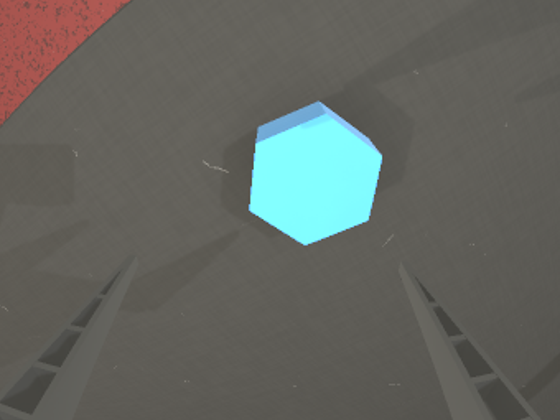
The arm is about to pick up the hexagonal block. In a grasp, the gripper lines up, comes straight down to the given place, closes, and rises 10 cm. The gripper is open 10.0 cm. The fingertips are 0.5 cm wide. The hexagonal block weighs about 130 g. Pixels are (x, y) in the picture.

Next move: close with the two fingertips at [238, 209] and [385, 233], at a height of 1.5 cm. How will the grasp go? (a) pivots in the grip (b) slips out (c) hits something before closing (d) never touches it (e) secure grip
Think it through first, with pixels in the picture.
Way in: clear.
The fingers overlap it by 1.9 cm from their tips.
They meet a corner or a slope.
That's too steep for friction to hold.
Answer: b
